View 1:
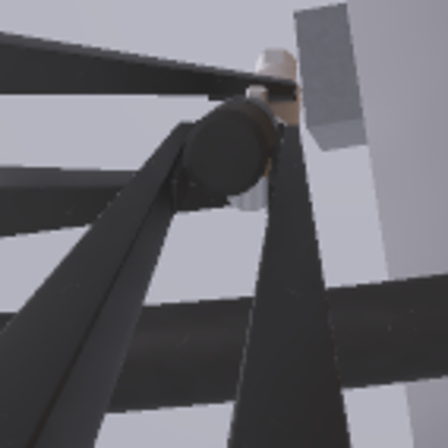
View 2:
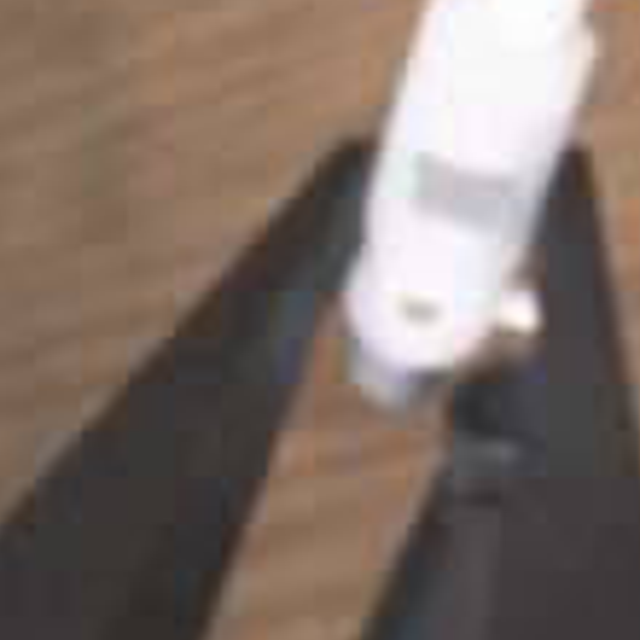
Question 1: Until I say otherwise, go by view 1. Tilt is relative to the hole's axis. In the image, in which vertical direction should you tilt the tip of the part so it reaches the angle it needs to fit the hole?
Up
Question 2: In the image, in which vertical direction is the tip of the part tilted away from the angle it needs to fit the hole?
Down
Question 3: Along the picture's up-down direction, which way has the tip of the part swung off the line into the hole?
Downward
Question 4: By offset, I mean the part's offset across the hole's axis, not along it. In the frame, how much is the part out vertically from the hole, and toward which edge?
13.2 mm, toward the bottom edge
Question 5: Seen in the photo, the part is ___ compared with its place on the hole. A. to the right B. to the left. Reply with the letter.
A
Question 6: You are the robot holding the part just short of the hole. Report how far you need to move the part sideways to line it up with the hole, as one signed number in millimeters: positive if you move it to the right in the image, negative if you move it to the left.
-1.4 mm
